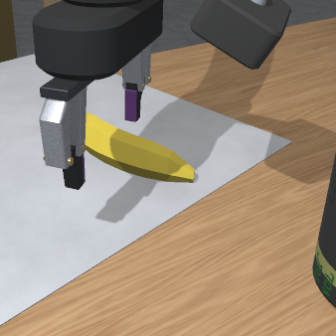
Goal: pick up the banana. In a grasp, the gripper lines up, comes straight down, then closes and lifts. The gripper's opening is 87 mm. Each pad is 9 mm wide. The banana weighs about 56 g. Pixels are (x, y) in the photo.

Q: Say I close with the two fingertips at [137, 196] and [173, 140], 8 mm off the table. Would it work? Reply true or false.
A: true
